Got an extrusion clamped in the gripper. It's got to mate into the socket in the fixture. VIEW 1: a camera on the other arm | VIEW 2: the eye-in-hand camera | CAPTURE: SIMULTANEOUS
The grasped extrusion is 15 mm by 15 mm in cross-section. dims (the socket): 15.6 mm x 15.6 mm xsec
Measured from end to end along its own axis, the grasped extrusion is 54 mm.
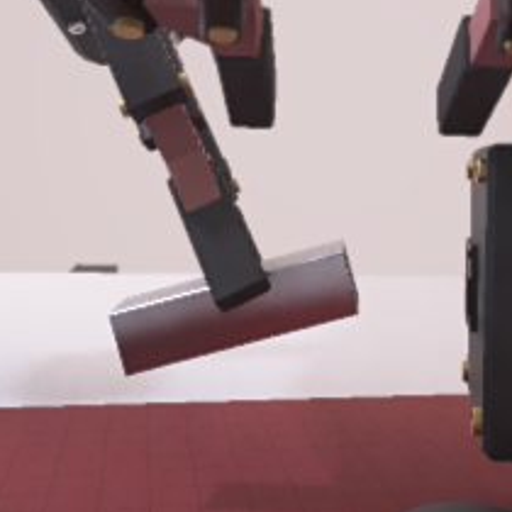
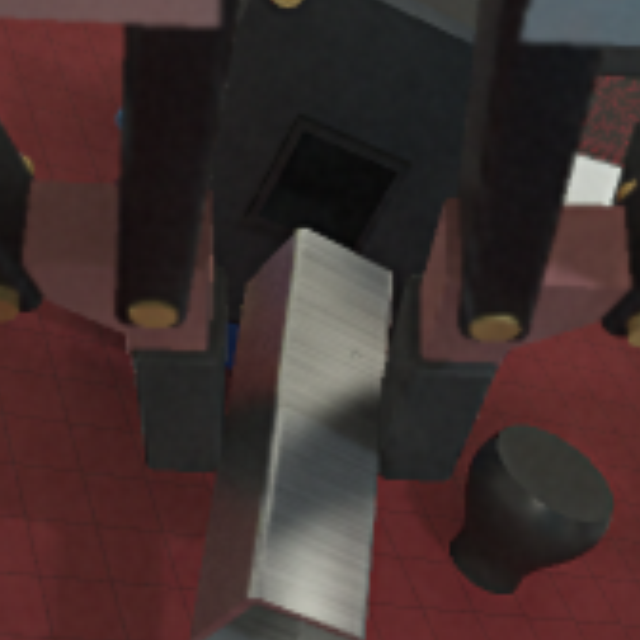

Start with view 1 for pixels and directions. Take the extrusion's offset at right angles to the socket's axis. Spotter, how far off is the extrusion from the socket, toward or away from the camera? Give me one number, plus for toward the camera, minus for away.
-2 mm
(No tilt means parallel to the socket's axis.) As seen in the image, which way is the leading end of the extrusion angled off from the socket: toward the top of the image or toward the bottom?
top
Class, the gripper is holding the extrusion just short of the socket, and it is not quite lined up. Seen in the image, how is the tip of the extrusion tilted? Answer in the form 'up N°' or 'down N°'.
up 17°
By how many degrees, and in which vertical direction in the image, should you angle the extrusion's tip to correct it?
17° down
